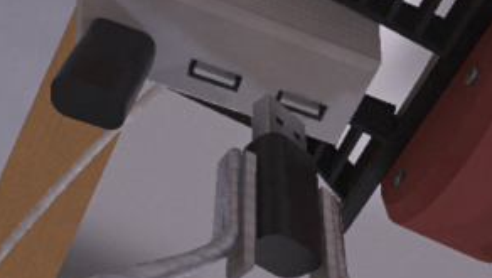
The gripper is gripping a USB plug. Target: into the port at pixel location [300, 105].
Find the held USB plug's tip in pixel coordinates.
[279, 114]

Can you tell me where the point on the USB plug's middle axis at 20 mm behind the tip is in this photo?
[281, 189]

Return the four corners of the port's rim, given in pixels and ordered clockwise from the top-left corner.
[279, 89], [328, 106], [320, 121], [273, 105]

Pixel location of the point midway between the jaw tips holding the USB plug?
[281, 177]

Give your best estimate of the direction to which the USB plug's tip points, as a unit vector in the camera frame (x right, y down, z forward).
[-0.02, -0.82, 0.57]

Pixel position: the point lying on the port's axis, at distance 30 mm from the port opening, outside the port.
[290, 193]

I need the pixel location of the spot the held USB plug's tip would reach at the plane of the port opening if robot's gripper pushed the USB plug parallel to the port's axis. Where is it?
[285, 76]

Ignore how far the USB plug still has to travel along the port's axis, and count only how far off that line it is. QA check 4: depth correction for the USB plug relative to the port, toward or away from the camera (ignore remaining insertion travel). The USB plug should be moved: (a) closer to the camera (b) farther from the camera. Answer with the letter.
b

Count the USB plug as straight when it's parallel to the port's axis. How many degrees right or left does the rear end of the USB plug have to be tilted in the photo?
7° left.

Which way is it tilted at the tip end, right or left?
left

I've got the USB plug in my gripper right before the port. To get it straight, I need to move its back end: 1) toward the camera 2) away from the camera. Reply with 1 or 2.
1

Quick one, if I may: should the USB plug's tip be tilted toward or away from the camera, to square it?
Away

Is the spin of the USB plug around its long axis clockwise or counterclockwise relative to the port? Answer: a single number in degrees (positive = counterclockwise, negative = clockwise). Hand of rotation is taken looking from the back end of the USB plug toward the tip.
-31

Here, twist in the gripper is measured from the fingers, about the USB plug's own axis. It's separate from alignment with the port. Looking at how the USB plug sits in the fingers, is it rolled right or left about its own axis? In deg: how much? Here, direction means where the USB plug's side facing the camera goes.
13 degrees right

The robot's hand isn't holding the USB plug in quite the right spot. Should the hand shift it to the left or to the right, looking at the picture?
It should shift it to the right.
